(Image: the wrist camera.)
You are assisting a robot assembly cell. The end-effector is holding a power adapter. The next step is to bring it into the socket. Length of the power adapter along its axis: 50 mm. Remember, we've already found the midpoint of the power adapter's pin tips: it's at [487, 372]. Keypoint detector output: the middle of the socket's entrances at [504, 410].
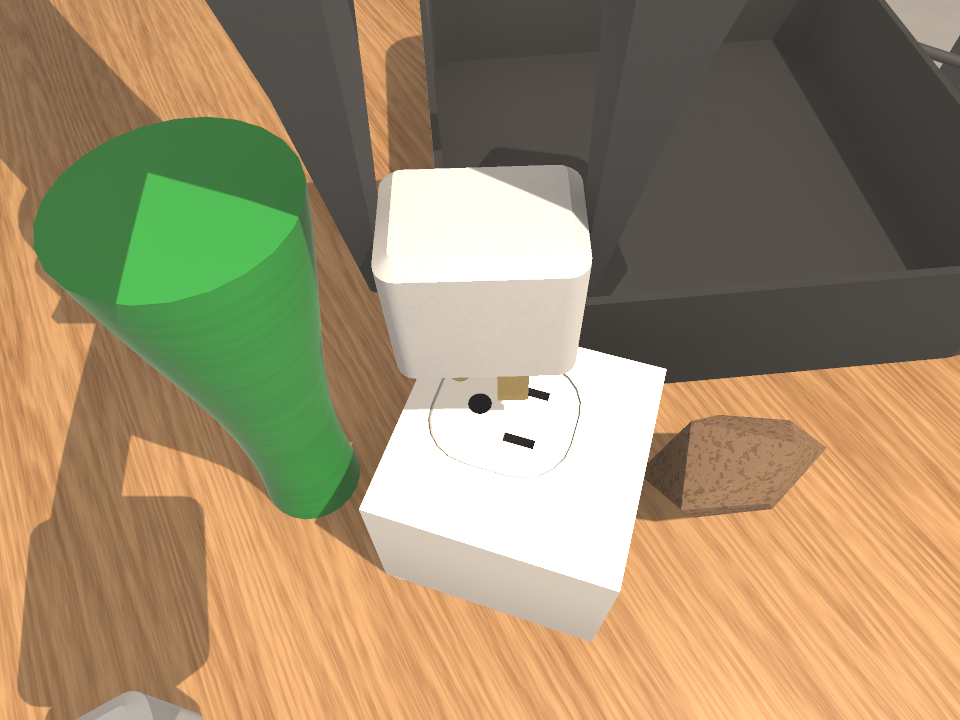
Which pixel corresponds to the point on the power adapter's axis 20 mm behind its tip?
[485, 319]
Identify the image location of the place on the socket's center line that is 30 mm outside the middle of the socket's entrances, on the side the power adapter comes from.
[507, 331]
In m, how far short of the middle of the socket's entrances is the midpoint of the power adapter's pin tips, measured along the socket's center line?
0.0104 m
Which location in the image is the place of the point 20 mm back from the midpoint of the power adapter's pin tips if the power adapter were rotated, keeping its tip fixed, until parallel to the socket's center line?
[487, 315]
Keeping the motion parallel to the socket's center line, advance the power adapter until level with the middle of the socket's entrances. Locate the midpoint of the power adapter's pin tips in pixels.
[488, 396]
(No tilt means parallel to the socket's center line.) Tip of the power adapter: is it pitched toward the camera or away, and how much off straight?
Away, 2°
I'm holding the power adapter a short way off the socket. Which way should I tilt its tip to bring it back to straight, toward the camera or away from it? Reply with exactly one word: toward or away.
toward
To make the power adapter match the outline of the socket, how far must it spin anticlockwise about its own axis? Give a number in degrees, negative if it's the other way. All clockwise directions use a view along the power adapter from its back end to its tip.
-19
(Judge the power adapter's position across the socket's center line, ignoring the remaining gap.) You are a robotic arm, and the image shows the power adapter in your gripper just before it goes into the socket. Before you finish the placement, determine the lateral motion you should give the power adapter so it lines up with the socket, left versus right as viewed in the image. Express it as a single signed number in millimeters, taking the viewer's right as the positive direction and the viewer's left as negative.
+3.9 mm
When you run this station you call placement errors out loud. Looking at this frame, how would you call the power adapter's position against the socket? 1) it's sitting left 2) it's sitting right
1
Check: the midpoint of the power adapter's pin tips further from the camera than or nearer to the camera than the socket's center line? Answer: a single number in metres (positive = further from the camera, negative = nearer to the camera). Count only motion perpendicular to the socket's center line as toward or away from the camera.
0.0034
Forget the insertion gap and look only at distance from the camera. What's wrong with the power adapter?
Too far from the camera.
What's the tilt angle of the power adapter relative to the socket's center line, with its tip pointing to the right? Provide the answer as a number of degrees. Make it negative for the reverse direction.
1
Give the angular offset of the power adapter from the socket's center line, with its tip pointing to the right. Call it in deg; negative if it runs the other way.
1
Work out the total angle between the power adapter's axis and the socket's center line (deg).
3
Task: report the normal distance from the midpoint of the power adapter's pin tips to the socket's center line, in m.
0.0052
